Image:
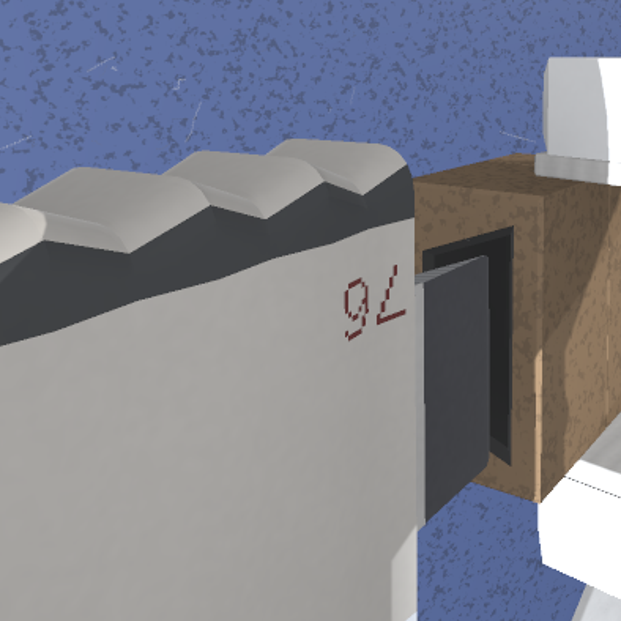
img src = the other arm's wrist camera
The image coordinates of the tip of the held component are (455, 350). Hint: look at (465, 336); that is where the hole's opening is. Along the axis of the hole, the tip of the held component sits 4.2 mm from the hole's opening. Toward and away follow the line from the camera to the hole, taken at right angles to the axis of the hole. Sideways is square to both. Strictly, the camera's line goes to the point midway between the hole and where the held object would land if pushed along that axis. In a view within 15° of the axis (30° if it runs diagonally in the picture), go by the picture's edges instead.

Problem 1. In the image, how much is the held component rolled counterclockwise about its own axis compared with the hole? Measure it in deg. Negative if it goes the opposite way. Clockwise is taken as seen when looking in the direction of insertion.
1
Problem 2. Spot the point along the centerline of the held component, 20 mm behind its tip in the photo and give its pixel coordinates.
(282, 458)
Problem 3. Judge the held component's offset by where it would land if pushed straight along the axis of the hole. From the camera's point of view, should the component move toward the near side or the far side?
Toward the far side.
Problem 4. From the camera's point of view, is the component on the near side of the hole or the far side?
The near side.
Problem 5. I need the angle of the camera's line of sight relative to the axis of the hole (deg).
40
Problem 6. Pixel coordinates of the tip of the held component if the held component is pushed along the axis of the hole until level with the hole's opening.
(481, 334)
